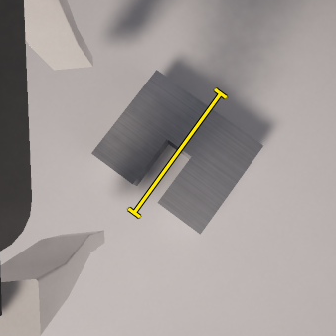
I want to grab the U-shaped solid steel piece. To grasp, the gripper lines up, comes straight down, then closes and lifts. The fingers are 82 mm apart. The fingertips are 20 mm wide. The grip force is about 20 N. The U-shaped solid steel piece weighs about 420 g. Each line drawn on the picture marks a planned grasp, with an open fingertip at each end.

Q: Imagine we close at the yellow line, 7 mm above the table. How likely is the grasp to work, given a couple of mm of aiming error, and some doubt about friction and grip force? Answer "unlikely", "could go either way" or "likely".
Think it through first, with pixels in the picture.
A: Open fingertips: (134, 212) and (220, 93)
Way in: clear.
The fingers overlap it by 8 mm from their tips.
Width at the pads: 57 mm
Once gripped, the pads press on it head-on.
Weight: about 420 g
Center of mass: (180, 149), 2 mm horizontally from the middle of where it's gripped
The pads can hold that.
Answer: likely
